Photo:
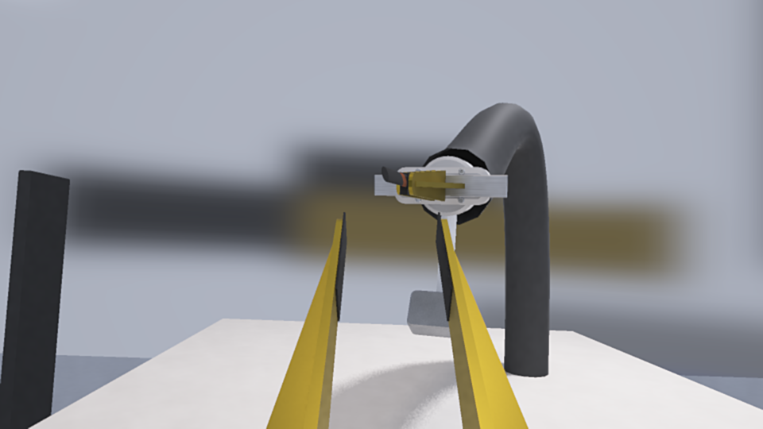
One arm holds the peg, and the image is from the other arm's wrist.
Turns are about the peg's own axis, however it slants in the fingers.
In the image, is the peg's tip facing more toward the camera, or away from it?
Toward

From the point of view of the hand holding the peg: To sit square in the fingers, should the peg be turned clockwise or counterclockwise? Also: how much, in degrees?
18° counterclockwise
